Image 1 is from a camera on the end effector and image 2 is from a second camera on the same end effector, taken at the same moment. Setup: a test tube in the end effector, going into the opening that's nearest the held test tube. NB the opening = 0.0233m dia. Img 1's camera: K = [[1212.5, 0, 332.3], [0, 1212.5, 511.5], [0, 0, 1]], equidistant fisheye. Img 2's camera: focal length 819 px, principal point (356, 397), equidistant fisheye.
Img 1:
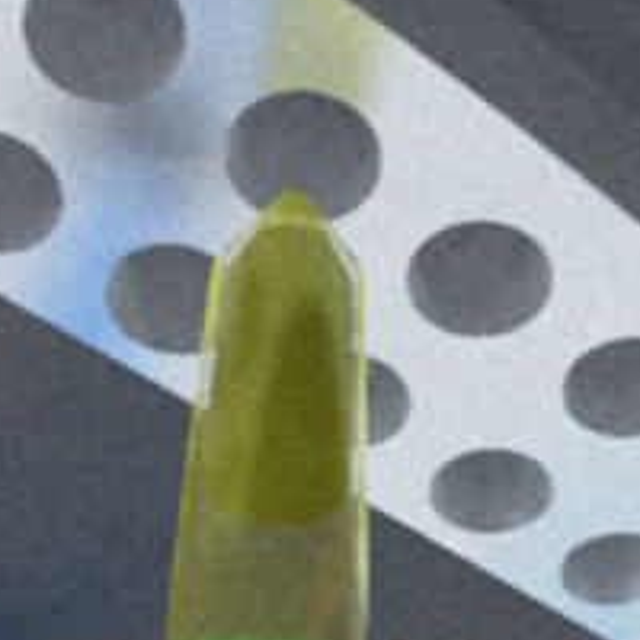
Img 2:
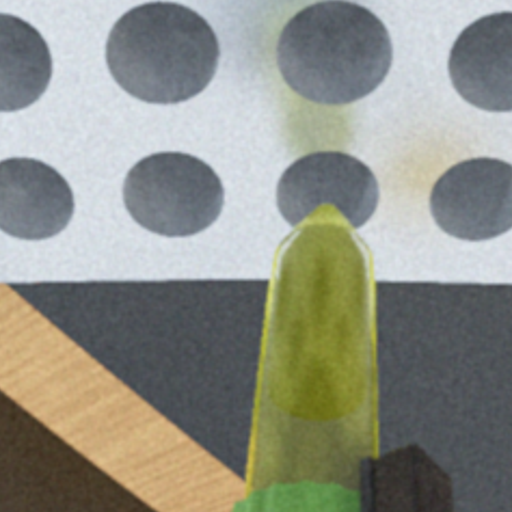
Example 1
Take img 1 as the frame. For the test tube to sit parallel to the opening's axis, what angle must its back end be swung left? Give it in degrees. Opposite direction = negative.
+3

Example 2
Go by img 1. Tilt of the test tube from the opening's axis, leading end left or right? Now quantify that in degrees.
left, 3°

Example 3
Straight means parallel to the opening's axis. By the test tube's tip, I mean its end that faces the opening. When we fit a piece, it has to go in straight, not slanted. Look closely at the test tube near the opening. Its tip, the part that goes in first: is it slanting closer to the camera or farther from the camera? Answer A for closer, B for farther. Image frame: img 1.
A

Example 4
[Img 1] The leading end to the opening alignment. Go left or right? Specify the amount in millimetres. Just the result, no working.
0 mm

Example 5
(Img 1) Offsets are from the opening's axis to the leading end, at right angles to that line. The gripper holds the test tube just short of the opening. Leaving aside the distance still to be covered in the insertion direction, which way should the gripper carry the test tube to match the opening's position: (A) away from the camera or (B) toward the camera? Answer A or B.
B

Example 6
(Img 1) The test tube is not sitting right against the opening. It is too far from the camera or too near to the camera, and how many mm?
Too far from the camera, by 2 mm.
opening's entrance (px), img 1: (302, 159)
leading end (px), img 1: (293, 204)
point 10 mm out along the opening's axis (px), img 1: (296, 197)
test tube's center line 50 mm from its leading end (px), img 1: (276, 474)
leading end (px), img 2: (326, 213)
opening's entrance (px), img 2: (327, 195)
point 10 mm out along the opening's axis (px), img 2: (328, 221)
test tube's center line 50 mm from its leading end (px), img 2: (317, 384)
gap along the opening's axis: 9 mm
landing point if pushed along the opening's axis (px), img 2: (325, 189)
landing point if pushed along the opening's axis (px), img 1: (298, 168)

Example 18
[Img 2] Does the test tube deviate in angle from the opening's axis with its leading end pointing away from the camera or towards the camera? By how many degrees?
0°
